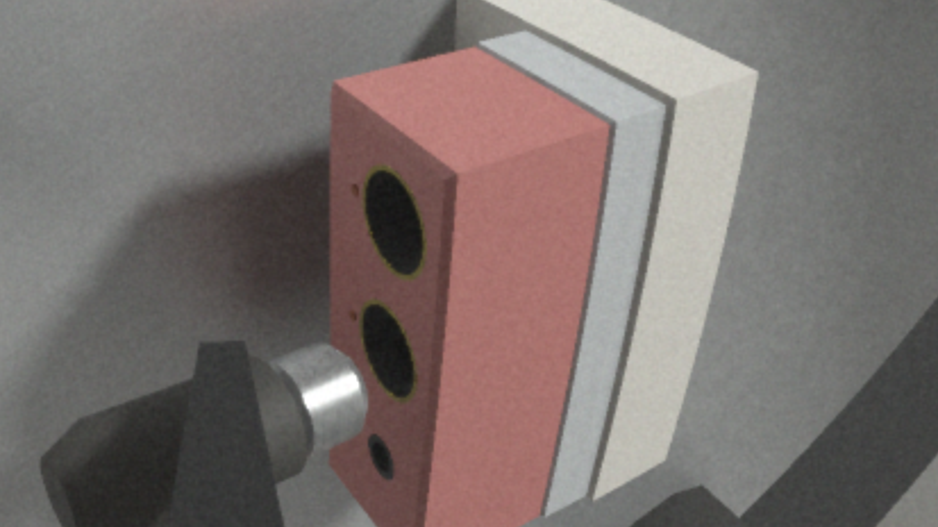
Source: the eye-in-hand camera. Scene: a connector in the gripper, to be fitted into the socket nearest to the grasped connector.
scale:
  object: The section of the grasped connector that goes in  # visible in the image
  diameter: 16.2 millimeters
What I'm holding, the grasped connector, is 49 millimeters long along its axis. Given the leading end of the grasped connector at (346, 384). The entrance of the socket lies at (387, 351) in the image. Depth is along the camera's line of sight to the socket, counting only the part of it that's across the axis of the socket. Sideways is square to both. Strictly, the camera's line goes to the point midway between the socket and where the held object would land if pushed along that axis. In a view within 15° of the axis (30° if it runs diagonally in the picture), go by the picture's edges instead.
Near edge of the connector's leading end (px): (362, 378)
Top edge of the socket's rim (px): (370, 304)
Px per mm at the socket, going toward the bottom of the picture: 6.0
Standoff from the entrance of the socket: 9.9 mm
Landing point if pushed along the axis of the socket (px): (400, 364)
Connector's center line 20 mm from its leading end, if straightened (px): (229, 426)

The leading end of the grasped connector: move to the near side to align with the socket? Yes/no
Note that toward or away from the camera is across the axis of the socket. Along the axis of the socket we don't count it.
No

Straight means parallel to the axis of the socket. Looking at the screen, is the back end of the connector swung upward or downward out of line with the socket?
downward

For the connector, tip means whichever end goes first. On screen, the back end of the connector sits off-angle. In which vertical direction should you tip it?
Up

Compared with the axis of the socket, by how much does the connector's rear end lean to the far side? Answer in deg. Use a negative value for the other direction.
-6

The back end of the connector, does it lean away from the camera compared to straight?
No
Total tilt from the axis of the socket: 7°
